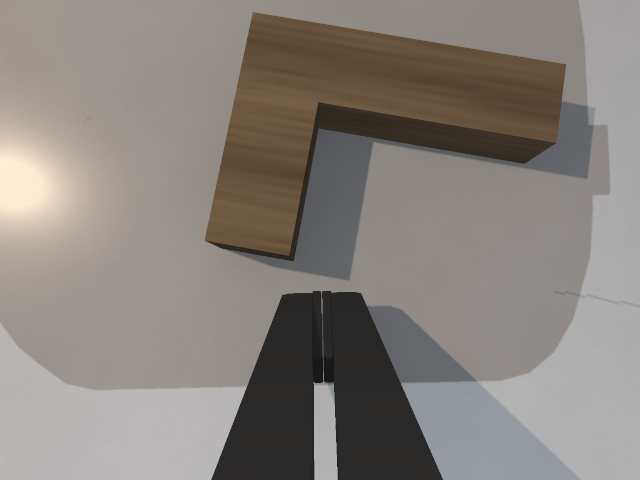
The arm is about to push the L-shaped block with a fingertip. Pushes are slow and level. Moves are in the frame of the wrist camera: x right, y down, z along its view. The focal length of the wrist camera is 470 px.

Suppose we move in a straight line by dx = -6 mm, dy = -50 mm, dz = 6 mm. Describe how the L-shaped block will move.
It slides, and turns clockwise by about 35° (seen from above).
